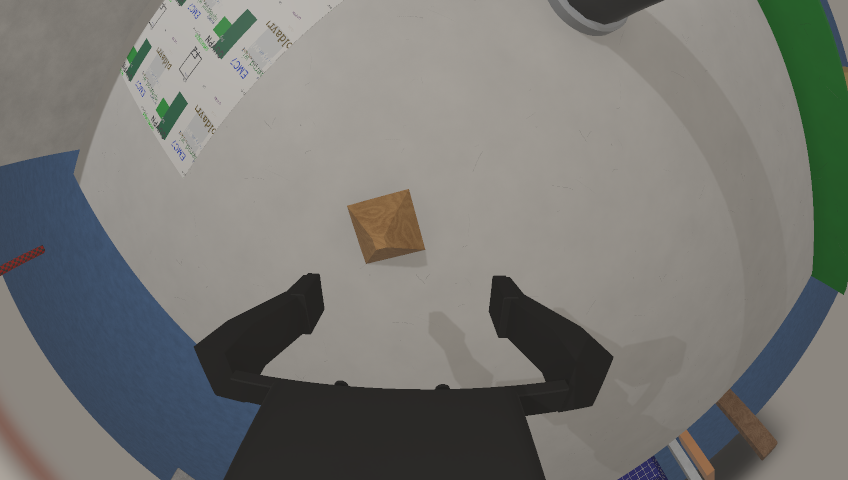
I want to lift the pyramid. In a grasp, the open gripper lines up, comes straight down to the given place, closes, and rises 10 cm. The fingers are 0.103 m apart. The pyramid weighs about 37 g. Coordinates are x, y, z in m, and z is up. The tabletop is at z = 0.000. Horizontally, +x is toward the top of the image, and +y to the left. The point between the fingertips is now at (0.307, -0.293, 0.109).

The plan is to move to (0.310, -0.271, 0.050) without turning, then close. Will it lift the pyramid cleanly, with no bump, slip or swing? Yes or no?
No

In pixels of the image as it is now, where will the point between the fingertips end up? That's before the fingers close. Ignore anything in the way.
(380, 255)

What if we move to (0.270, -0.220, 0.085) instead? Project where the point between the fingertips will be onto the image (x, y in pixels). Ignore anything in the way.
(311, 320)

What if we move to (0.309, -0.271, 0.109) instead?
(367, 291)

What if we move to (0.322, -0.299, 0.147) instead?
(412, 305)

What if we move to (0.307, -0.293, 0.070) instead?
(408, 269)

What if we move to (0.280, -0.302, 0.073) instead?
(420, 304)

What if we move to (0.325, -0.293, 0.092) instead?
(405, 256)

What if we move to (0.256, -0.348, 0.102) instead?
(486, 353)

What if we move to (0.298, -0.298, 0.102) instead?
(413, 303)
